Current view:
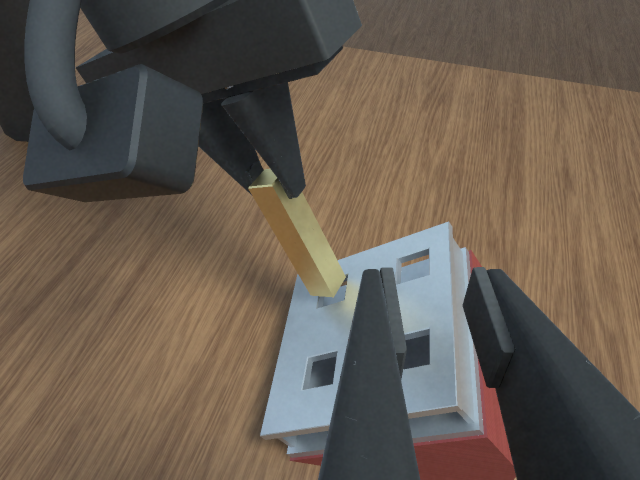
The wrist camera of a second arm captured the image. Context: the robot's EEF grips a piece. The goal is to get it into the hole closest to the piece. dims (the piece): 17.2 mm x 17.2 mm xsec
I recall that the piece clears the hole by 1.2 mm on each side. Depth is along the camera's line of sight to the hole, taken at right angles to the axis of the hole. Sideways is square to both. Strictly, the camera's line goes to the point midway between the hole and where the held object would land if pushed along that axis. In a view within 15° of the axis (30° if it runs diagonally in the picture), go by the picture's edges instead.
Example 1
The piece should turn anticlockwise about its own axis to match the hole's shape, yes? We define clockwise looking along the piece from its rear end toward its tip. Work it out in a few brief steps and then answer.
Across its tip, its midline runs from (323, 296) to (334, 278)
Matched to the hole, that would run from (326, 296) to (331, 278)
So it's rolled about 16° clockwise
Answer: Yes
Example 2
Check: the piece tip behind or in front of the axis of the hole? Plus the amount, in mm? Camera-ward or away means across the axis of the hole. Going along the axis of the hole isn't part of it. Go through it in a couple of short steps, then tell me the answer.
Tip at (328, 287), hole at (332, 291)
Gap along the axis ≈ 3.4 mm
Pushed straight in, it lands at (331, 290)
Its miss has a component of 0.8 px away from the viewer
Scale that way ≈ 1.0 px/mm
Offset = 0.8 / 1.0 = 0.8 mm
Answer: Behind, 0.8 mm
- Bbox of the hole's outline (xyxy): [316, 274, 347, 307]
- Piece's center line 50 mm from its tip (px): (294, 223)
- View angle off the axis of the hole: 52 degrees
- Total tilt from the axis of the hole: 12 degrees
